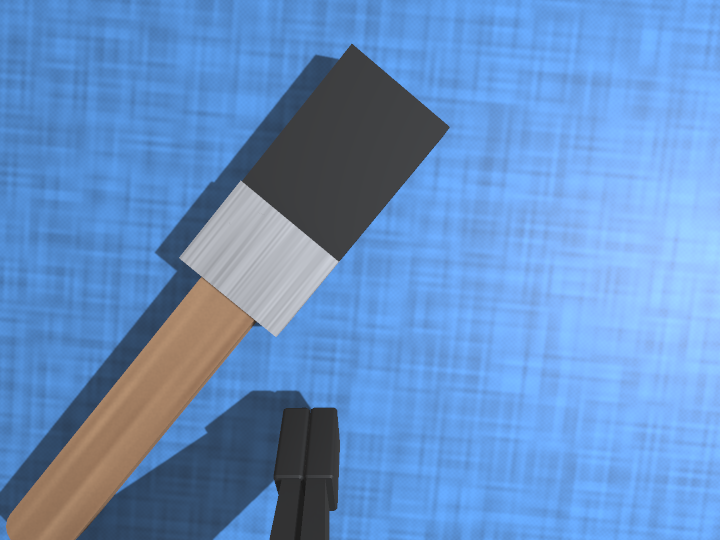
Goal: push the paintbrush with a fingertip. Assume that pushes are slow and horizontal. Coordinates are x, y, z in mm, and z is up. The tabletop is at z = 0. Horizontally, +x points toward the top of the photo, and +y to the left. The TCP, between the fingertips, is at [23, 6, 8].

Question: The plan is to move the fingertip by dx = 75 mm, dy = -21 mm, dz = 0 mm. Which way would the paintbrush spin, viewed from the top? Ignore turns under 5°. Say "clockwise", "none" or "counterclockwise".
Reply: counterclockwise
